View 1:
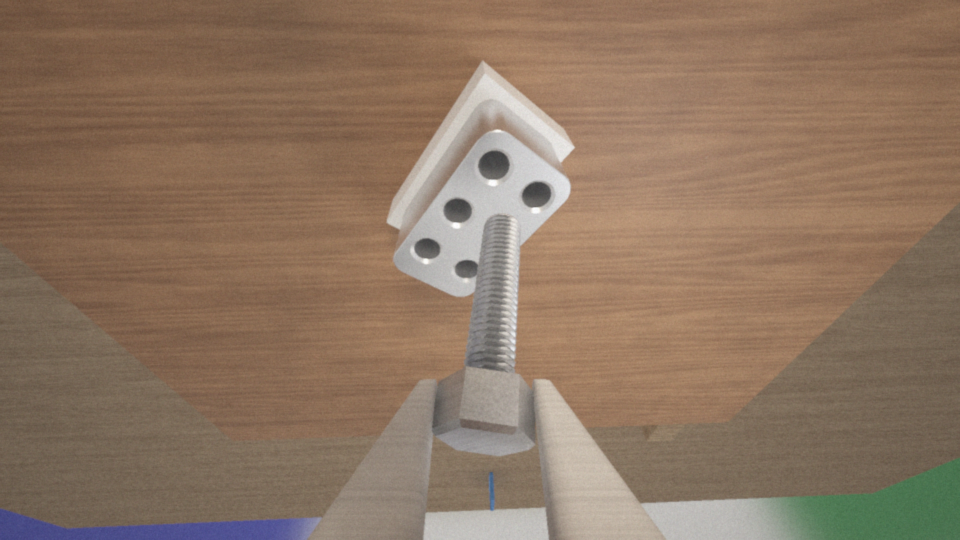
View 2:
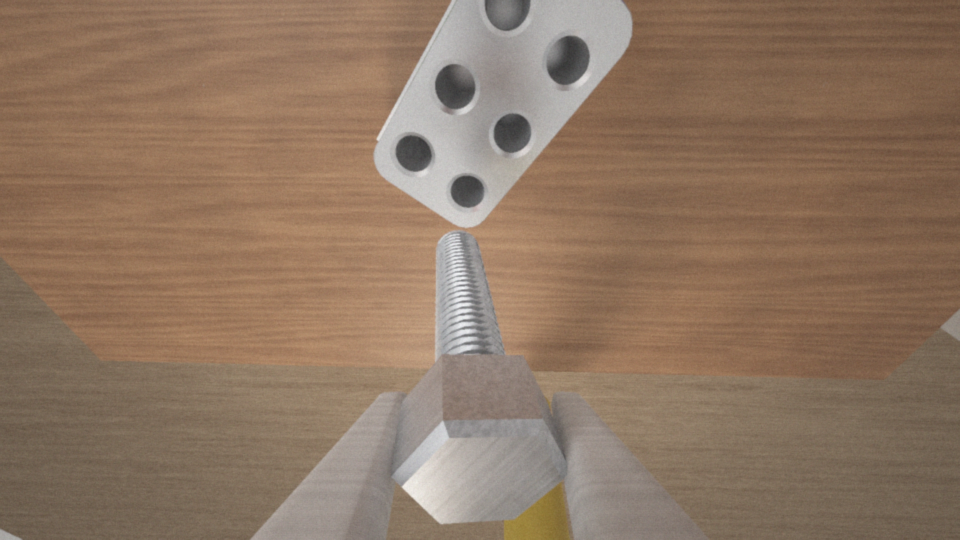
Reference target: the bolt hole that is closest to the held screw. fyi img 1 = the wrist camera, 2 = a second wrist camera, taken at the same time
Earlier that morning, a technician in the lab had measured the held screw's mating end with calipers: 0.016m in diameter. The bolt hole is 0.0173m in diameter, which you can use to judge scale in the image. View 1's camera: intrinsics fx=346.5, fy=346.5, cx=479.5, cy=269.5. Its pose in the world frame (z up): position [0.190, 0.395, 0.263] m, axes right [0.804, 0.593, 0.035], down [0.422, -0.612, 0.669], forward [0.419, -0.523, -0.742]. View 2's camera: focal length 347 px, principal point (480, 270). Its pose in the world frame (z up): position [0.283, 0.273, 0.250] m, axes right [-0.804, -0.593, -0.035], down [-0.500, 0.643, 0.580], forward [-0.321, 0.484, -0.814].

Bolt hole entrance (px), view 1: (494, 167)
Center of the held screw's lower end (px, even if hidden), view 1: (502, 226)
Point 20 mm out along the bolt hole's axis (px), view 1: (496, 185)
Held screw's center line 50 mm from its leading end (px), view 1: (492, 327)
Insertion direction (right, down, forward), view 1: [-0.04, -0.67, 0.74]
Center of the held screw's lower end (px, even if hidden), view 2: (457, 249)
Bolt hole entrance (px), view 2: (467, 193)
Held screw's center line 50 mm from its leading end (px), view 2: (467, 335)
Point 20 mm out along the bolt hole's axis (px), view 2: (464, 211)
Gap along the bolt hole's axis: 53.9 mm
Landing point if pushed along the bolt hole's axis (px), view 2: (467, 191)
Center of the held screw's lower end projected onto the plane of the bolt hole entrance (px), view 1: (494, 169)
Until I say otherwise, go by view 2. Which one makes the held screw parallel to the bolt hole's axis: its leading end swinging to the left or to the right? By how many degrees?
Right, 6.7°
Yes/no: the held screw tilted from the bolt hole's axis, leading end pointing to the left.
Yes
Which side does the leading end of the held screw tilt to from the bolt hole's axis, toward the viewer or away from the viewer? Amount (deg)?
Away, 8.3°
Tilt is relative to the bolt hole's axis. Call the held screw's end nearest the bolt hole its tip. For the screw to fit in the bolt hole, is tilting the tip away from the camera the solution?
No
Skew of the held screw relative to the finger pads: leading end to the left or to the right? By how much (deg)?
Left, 6.0°
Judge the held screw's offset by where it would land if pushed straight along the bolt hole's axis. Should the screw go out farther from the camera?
Yes
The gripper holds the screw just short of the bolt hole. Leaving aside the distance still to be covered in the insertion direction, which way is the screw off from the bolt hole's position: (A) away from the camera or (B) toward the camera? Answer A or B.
B
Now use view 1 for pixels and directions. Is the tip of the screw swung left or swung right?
It's swung right.
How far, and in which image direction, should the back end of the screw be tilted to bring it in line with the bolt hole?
9.1° to the right
